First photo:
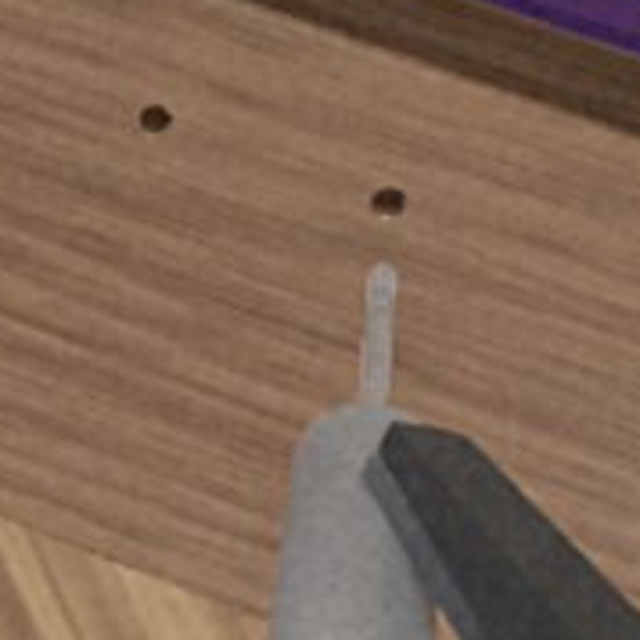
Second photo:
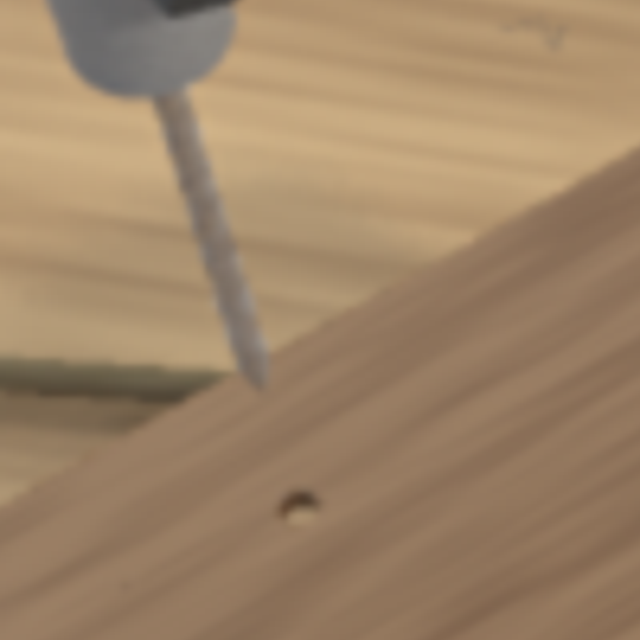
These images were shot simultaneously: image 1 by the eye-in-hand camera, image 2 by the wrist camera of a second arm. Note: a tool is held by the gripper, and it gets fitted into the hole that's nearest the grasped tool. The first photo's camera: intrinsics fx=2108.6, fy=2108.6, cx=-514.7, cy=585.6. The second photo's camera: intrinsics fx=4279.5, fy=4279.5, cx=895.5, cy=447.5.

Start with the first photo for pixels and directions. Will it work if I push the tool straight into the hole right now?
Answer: Yes. It's lined up and straight, so slide it straight in.
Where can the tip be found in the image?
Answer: x=383, y=263
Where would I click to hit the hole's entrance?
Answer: x=388, y=203
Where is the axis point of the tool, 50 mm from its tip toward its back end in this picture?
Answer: x=356, y=574
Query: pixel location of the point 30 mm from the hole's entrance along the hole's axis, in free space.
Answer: x=375, y=349
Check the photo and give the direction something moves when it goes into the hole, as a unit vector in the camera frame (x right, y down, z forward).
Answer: [0.37, -0.50, 0.78]
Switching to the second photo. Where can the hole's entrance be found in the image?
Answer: x=298, y=507
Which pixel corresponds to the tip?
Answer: x=262, y=391
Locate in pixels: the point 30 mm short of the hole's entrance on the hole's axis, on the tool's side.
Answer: x=212, y=231
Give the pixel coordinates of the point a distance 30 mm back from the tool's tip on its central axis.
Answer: x=167, y=89
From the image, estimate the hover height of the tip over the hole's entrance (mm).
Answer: 13.3 mm
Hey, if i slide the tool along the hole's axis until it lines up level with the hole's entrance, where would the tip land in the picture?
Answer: x=298, y=507
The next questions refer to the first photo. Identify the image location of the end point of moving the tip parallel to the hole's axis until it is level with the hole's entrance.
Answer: x=388, y=203
